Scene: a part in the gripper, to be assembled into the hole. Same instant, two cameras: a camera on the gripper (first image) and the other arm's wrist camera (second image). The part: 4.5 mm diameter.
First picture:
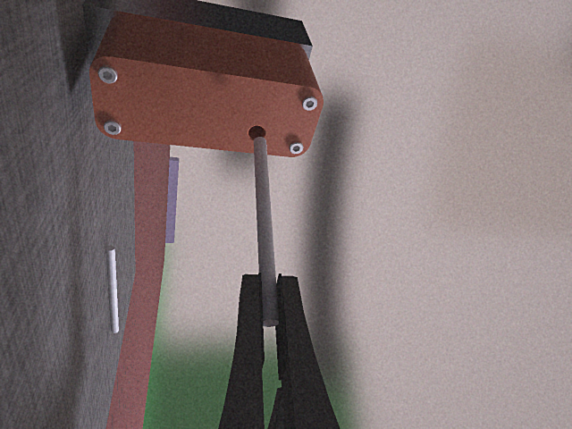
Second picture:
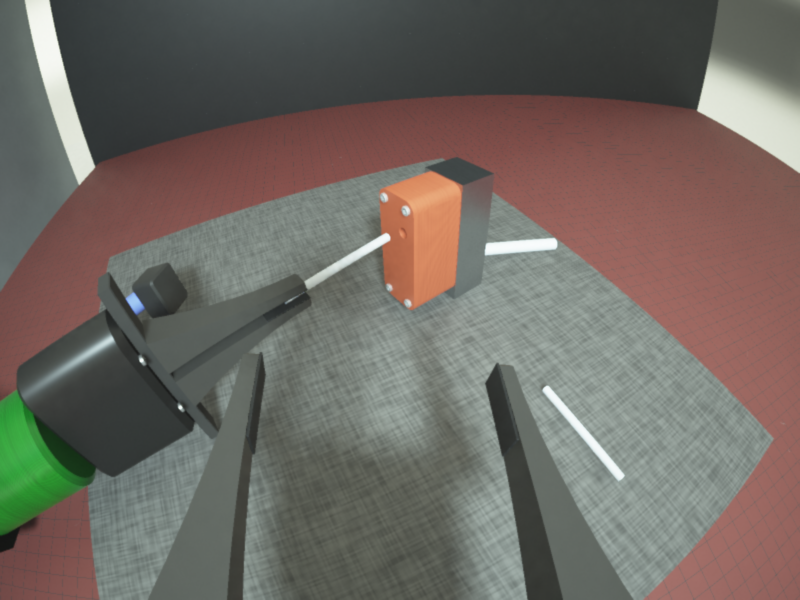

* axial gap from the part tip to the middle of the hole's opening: 8.8 mm
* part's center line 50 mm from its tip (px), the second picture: (311, 282)
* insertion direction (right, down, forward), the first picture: [-0.14, -0.72, 0.68]
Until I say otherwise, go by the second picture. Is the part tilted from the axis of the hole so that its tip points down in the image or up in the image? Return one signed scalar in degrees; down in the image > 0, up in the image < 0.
-5
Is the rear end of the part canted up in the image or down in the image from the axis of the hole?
down
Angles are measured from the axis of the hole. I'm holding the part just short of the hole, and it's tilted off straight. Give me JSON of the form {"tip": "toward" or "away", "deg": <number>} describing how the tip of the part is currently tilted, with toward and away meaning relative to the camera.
{"tip": "away", "deg": 3}
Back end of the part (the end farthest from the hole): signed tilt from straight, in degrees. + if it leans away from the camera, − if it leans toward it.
-3°
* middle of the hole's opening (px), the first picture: (256, 133)
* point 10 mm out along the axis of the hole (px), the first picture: (258, 149)
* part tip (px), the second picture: (387, 237)
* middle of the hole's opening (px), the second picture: (403, 233)
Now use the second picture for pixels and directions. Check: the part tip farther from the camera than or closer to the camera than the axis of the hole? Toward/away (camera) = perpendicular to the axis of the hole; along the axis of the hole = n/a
farther
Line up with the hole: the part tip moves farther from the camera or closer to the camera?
closer
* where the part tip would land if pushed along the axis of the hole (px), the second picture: (400, 231)
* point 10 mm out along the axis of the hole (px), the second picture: (388, 239)
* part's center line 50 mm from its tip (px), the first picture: (266, 265)
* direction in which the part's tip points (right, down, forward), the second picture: [0.72, -0.51, 0.47]
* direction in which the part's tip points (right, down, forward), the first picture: [-0.08, -0.78, 0.62]
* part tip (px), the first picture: (259, 141)
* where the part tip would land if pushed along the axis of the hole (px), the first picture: (257, 127)
